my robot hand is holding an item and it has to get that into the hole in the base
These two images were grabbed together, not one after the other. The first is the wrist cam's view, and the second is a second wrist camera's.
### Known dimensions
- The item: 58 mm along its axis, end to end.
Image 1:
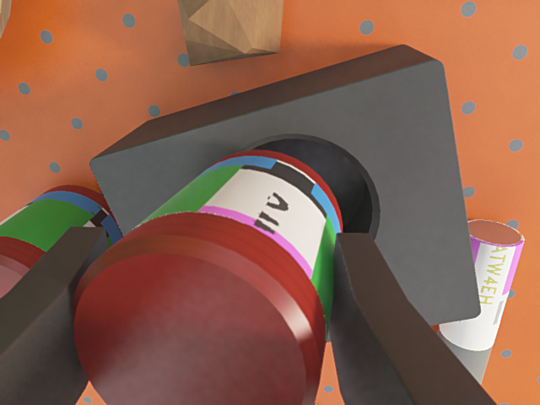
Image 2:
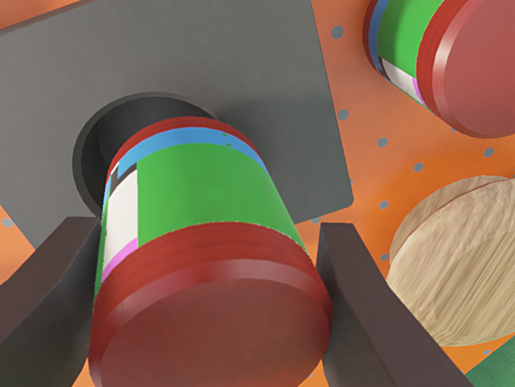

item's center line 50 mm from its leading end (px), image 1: (200, 334)
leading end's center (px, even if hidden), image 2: (188, 185)
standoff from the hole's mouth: 6.5 mm
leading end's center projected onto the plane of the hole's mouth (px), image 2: (188, 174)
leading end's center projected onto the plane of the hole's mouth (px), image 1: (266, 214)
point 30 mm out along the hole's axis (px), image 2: (152, 235)
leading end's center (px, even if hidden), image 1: (264, 224)
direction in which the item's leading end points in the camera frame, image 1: [0.22, -0.34, 0.91]

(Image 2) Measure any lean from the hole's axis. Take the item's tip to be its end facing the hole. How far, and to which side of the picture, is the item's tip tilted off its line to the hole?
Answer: 7° to the left

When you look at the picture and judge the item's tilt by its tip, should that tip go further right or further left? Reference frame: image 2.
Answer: The tip should go further right.

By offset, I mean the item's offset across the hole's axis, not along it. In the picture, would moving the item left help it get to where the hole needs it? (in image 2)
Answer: Yes

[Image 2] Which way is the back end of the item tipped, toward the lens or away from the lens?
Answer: Away from the lens

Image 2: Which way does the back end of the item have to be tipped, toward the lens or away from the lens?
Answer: Toward the lens
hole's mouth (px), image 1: (293, 216)
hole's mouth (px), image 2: (162, 175)
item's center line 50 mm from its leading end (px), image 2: (215, 326)

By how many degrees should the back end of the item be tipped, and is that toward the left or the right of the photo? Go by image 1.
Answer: 7°, toward the right.
